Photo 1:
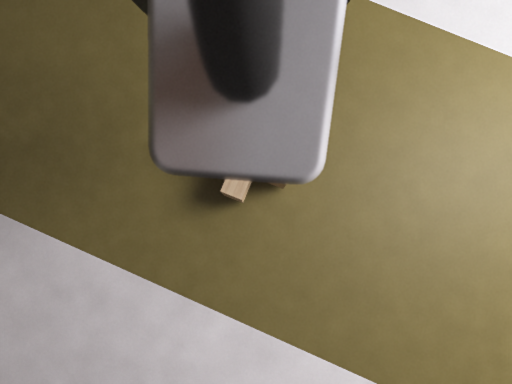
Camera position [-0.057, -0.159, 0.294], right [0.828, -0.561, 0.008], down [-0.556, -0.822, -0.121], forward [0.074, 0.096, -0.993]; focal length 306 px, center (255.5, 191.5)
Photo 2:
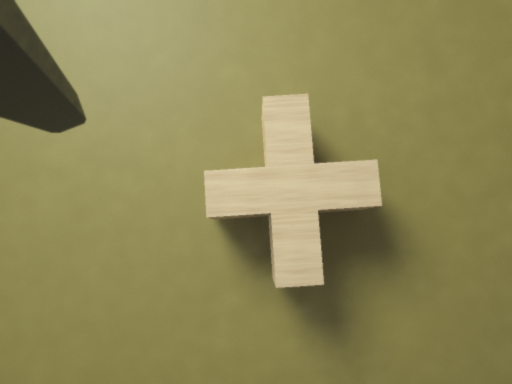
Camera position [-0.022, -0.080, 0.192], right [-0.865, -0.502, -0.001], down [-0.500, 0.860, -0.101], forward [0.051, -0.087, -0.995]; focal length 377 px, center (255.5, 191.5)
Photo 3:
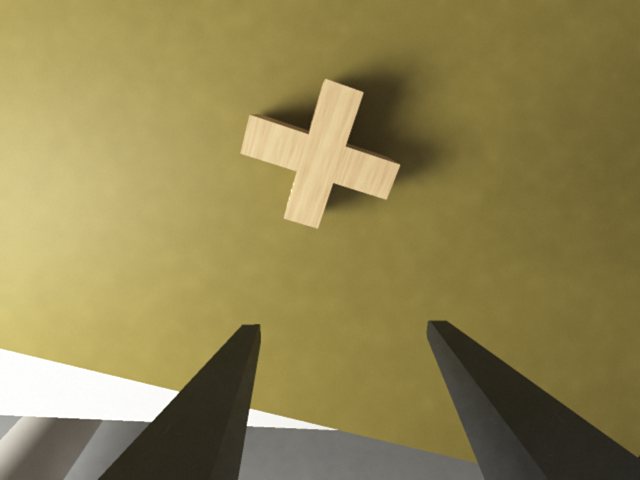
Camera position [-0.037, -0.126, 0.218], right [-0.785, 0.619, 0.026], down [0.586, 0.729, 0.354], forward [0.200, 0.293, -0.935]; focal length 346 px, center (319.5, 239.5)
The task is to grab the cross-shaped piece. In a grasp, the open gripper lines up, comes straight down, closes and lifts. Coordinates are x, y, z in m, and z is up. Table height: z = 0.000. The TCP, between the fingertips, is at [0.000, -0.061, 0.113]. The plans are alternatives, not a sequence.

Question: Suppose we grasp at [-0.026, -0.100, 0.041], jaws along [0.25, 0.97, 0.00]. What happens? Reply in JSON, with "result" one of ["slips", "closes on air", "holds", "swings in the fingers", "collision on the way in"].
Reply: {"result": "closes on air"}

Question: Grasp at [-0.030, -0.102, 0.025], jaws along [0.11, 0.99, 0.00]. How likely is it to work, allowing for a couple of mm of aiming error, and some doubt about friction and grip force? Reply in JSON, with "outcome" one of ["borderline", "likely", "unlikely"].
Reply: {"outcome": "likely"}

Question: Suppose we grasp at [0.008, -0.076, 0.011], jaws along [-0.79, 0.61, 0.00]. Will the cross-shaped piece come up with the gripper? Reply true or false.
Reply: false

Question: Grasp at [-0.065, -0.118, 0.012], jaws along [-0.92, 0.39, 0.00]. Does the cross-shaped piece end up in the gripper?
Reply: No

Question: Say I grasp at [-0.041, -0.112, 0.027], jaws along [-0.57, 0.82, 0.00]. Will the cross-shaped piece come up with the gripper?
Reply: Yes.

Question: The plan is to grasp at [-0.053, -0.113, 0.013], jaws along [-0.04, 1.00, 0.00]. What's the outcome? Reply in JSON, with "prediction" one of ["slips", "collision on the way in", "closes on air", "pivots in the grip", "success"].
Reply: {"prediction": "collision on the way in"}

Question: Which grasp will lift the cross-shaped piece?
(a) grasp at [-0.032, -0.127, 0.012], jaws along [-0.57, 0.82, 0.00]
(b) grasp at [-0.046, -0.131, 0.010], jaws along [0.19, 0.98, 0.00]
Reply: (a)

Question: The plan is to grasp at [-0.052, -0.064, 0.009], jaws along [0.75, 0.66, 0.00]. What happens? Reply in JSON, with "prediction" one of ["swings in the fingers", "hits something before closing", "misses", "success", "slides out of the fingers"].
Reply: {"prediction": "slides out of the fingers"}

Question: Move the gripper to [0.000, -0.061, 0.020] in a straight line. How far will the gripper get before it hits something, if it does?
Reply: All the way

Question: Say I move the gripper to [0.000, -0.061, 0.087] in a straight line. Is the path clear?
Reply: Yes
